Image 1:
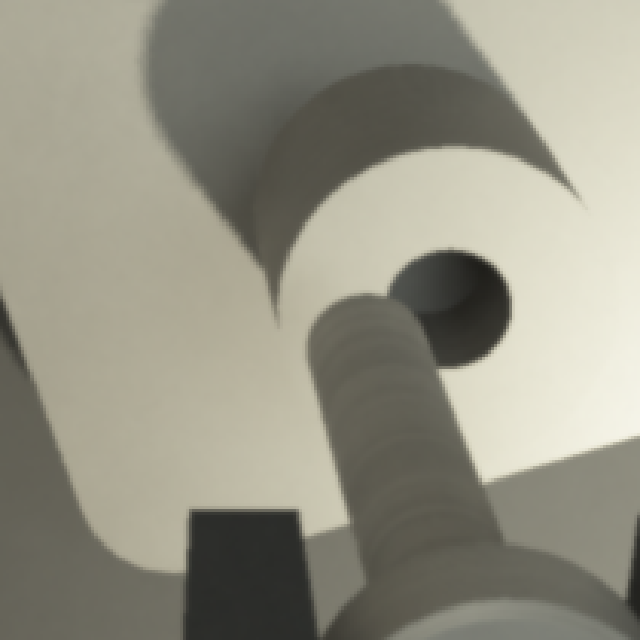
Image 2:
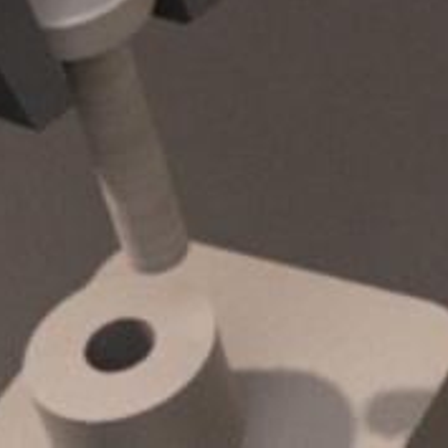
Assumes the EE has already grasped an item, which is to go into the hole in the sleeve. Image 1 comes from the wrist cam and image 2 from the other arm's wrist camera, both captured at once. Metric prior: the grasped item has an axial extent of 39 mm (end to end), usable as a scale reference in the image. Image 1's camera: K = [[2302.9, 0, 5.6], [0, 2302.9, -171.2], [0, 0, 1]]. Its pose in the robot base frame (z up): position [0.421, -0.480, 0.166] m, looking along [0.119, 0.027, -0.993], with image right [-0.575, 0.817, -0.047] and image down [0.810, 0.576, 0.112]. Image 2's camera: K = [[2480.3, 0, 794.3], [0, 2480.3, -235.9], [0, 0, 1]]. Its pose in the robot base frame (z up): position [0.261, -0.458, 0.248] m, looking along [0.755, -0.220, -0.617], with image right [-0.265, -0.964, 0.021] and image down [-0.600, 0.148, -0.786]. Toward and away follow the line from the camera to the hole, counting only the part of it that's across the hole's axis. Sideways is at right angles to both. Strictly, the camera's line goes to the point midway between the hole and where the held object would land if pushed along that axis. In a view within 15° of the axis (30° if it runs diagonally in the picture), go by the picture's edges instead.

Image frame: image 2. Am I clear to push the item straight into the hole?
Not yet. Shift the item 6.8 mm left and 0.9 mm closer to the camera. Then guide it straight in.
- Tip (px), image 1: [365, 348]
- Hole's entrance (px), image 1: [448, 309]
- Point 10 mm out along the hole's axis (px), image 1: [479, 381]
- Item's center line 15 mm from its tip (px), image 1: [407, 477]
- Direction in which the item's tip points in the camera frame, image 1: [0.01, -0.20, 0.98]
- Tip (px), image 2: [158, 251]
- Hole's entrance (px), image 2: [120, 344]
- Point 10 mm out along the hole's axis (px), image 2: [98, 282]
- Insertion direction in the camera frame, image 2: [0.07, 0.81, 0.59]
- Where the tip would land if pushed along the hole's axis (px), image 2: [179, 316]
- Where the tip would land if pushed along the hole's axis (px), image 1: [341, 276]
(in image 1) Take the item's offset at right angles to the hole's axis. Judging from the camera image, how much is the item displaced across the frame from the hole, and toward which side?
5.3 mm toward the left
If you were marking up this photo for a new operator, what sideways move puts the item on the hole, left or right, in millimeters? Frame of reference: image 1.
Right, 5.3 mm
